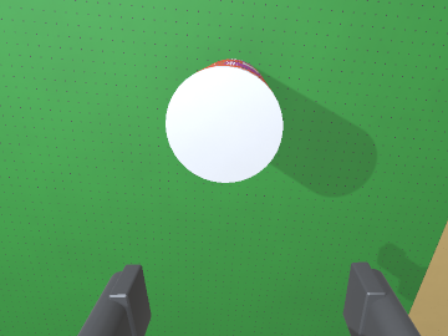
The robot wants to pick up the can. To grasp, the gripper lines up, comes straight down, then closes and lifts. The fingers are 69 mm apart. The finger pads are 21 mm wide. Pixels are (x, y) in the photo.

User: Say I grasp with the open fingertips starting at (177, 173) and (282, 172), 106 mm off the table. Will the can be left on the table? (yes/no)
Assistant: yes
